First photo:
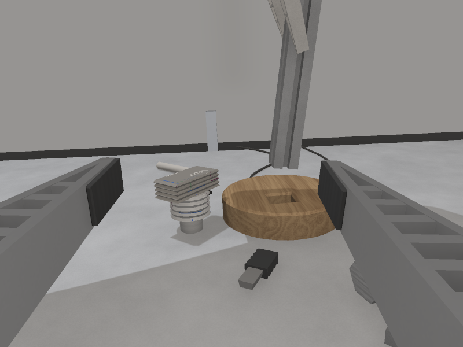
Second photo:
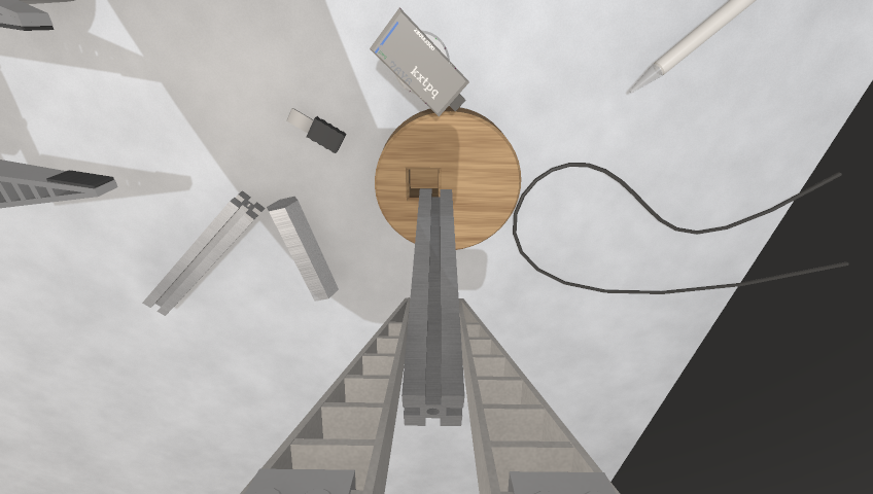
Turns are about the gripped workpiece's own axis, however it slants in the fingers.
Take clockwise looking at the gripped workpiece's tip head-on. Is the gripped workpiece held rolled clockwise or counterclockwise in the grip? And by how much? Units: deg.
0°
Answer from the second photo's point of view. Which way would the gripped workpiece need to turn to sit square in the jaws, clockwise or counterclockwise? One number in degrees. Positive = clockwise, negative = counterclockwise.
0
